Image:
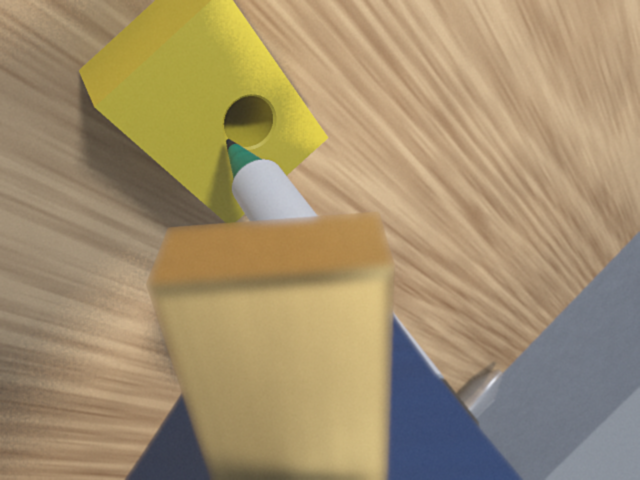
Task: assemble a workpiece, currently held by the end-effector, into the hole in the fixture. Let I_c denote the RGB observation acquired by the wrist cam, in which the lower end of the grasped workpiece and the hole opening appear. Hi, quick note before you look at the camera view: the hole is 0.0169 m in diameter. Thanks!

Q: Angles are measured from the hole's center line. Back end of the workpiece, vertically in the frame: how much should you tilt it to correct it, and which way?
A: 7°, up
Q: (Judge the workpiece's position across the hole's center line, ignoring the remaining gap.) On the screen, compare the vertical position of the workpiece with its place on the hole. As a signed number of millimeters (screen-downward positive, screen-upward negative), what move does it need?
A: -2.7 mm
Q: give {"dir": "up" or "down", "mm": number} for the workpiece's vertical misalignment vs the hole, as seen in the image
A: {"dir": "down", "mm": 2.7}
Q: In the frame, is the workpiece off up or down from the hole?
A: down
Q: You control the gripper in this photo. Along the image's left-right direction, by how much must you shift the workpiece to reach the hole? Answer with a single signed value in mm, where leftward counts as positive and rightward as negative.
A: -8.9 mm
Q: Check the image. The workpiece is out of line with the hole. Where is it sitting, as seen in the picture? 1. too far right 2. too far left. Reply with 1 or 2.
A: 2
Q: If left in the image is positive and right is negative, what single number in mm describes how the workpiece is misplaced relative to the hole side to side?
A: +8.9 mm
